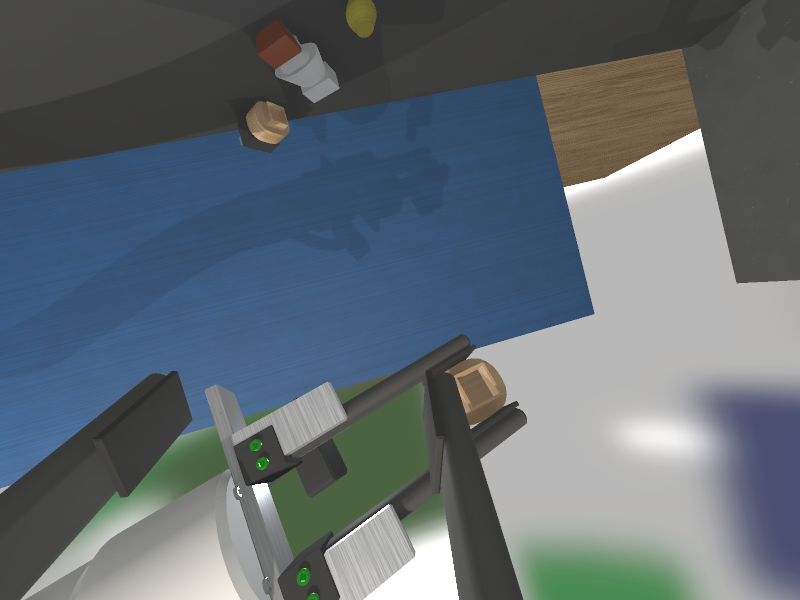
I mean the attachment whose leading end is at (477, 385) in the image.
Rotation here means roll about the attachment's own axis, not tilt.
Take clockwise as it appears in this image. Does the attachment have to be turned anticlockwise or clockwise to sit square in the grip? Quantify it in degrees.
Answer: 6 deg anticlockwise
